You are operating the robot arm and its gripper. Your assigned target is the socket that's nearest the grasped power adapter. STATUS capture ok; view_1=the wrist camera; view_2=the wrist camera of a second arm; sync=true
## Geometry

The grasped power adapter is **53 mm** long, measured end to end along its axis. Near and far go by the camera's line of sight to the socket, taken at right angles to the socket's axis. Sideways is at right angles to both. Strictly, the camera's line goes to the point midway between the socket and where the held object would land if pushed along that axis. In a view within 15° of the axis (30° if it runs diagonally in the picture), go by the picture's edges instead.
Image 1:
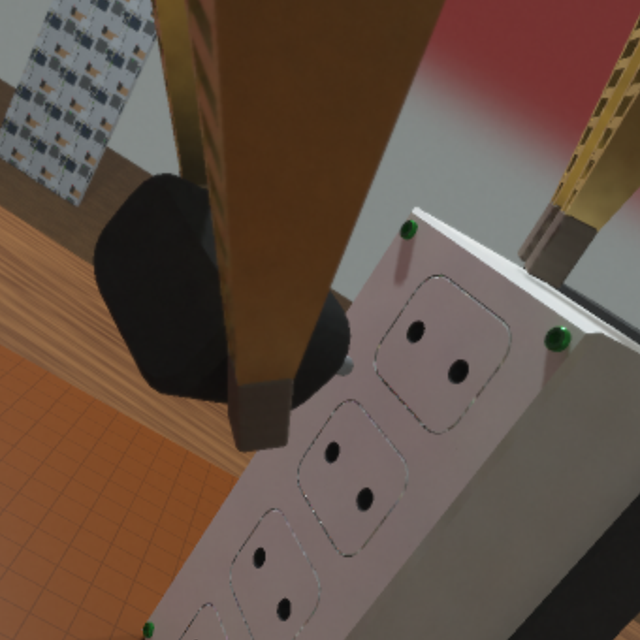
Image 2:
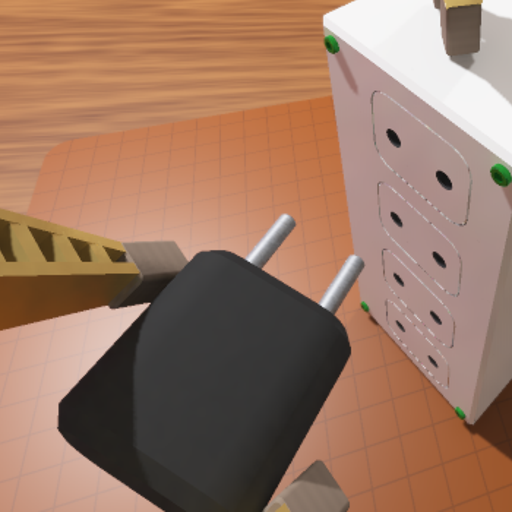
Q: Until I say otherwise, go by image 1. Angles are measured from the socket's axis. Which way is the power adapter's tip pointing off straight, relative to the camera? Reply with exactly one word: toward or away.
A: away
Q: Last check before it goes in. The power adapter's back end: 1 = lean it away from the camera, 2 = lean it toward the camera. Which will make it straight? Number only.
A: 1
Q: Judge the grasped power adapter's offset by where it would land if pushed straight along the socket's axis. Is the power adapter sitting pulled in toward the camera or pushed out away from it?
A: Pushed out away from the camera, 3.2 mm.
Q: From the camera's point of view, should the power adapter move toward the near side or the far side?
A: Toward the near side.
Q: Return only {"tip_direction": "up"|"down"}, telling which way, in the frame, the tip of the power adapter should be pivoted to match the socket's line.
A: {"tip_direction": "down"}
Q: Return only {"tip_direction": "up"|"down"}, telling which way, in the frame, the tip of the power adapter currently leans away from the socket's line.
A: {"tip_direction": "up"}
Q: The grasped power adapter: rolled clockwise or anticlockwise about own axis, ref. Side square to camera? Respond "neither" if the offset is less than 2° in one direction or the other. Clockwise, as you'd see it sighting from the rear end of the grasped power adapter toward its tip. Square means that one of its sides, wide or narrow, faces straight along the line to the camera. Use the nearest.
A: clockwise
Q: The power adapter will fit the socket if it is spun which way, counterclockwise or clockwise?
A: counterclockwise
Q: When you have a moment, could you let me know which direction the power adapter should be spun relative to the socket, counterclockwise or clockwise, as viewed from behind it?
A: Counterclockwise
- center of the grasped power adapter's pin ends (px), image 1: (323, 333)
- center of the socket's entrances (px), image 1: (436, 351)
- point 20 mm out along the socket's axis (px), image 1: (373, 323)
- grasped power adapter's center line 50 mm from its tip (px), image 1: (166, 282)
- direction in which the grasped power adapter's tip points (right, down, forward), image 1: [0.62, 0.10, 0.78]
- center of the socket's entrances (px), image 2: (417, 158)
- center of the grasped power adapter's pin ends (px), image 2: (323, 239)
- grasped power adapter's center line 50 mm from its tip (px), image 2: (156, 470)
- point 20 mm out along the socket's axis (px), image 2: (355, 203)
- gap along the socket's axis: 29.0 mm
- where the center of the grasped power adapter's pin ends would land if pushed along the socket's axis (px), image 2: (414, 172)
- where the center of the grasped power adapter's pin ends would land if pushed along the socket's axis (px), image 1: (415, 371)
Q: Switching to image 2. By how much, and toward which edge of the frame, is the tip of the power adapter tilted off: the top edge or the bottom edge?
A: 17° toward the top edge
